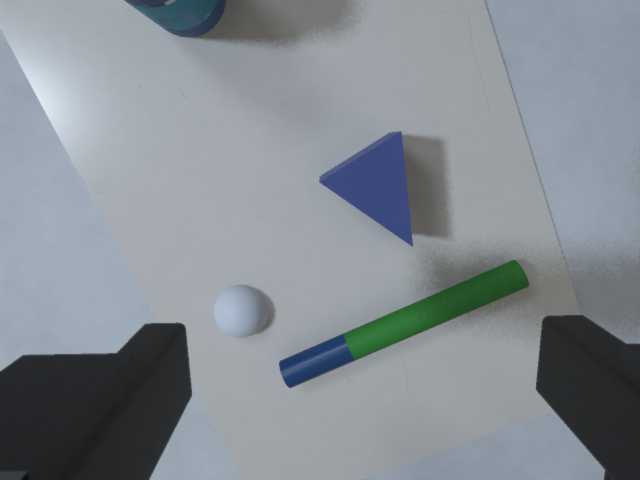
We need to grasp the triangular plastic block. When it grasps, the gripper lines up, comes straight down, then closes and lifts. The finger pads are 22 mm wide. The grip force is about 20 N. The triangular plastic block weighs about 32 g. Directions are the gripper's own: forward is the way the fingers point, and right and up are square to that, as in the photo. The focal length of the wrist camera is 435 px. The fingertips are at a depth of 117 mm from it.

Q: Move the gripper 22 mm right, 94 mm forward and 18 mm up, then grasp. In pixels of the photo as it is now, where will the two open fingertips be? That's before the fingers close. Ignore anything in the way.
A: (292, 227) and (490, 222)

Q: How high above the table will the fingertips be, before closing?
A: 30 mm

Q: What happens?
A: It's held firmly, and lifts cleanly.

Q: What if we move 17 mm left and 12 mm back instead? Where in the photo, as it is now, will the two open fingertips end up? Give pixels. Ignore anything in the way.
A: (106, 384) and (488, 377)

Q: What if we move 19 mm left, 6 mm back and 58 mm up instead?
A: (78, 141) and (486, 132)
